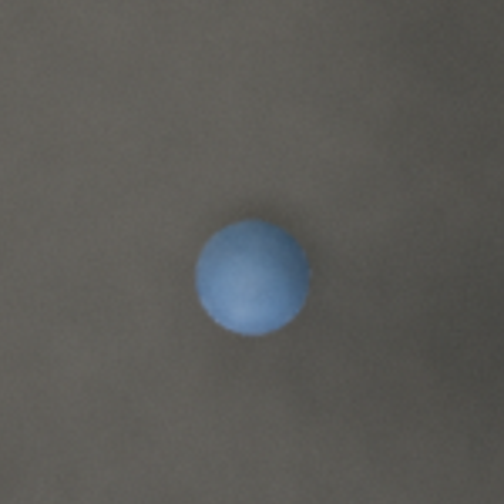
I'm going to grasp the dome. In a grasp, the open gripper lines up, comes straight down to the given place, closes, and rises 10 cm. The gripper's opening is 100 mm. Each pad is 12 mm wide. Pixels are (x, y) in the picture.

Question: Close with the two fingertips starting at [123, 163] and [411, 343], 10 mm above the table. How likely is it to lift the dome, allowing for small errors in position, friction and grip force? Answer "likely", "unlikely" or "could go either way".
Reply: could go either way
